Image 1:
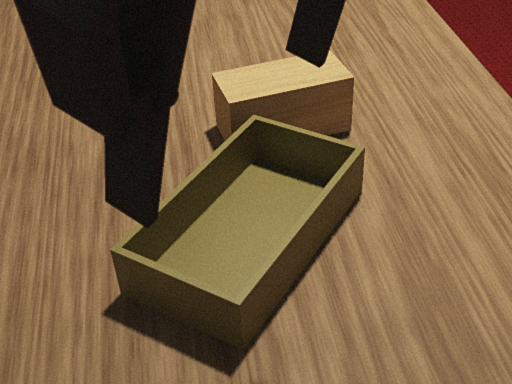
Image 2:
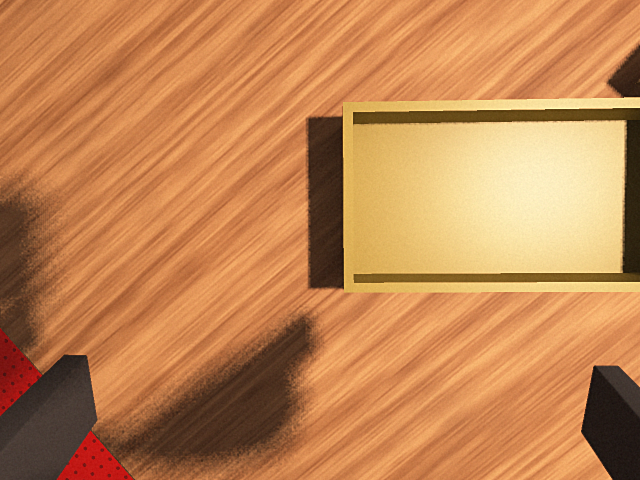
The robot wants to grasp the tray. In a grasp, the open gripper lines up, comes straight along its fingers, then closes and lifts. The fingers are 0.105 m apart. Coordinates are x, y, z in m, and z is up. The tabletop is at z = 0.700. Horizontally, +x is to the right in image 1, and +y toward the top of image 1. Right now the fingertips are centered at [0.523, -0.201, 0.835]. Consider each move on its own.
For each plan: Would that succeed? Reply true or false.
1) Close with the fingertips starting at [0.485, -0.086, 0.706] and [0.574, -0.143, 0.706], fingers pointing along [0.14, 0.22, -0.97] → true
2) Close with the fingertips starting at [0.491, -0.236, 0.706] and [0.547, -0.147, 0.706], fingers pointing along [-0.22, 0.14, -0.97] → false
